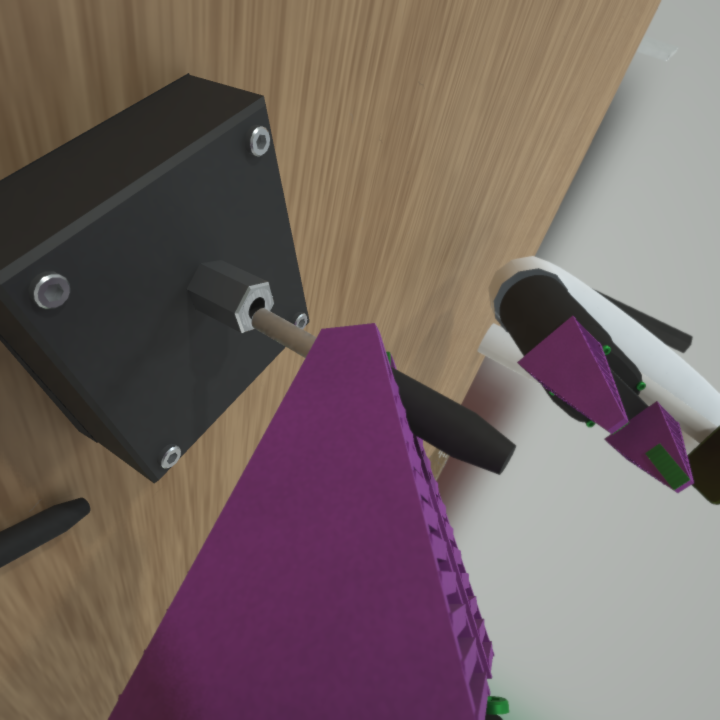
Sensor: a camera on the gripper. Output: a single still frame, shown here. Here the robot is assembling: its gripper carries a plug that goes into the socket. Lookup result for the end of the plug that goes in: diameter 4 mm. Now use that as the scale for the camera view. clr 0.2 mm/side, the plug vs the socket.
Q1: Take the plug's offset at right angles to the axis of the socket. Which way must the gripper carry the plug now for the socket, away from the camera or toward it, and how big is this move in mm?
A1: Away from the camera, 3 mm.
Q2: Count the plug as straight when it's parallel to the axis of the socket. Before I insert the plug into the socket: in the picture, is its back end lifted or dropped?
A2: Dropped
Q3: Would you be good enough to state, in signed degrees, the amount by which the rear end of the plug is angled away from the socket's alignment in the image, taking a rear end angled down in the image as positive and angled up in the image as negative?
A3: +3°
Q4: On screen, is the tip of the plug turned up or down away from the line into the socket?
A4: up
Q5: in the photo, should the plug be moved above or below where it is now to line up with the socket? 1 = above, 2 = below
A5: 1
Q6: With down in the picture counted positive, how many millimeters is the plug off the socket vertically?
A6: 1 mm
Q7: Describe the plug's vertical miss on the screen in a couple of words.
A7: Too far down
